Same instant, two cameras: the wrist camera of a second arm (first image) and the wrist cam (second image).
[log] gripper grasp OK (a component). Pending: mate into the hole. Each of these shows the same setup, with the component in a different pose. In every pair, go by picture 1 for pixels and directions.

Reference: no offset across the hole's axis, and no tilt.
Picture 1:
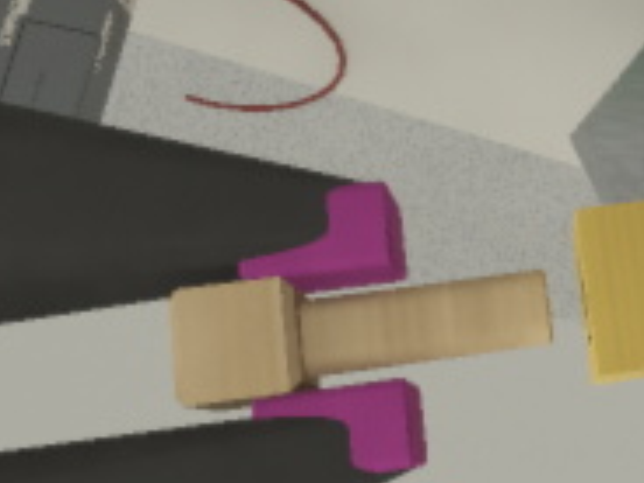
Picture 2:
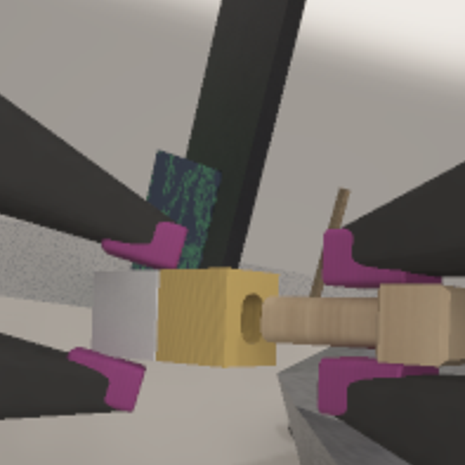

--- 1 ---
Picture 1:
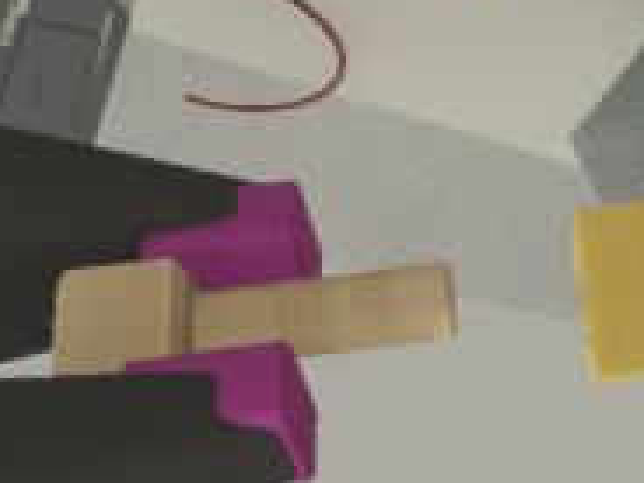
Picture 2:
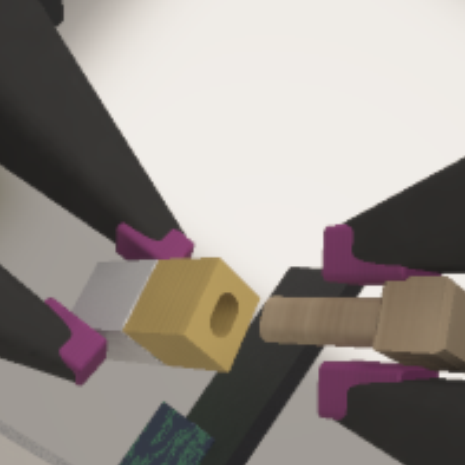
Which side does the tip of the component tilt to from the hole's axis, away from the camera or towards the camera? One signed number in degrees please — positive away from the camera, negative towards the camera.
0.0

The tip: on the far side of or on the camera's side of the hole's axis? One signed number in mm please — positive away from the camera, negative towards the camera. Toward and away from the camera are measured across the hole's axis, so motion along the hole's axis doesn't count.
-2
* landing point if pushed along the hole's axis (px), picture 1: [583, 281]
